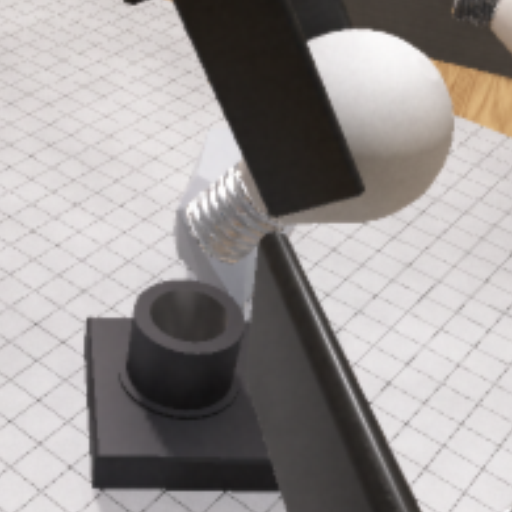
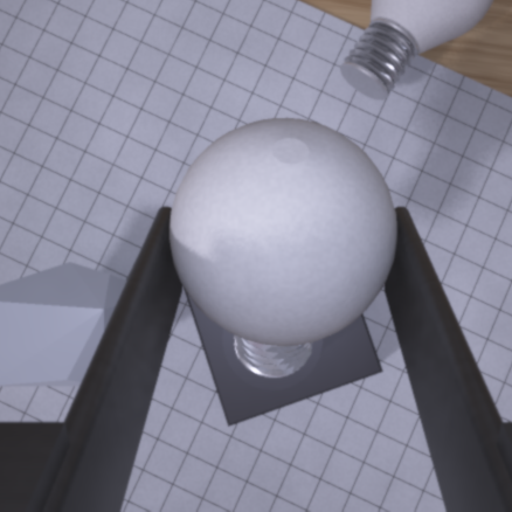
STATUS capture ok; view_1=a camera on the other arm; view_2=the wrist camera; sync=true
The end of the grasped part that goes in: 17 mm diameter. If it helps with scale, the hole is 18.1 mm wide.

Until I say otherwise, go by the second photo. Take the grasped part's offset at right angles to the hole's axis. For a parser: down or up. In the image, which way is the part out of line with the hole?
up
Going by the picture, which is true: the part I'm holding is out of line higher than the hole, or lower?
higher
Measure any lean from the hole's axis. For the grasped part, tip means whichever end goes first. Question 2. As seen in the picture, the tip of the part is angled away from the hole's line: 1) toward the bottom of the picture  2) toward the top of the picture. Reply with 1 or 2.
1
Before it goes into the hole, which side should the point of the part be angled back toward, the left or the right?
It should be angled back toward the right.
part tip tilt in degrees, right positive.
-2
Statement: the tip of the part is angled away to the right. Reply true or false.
false
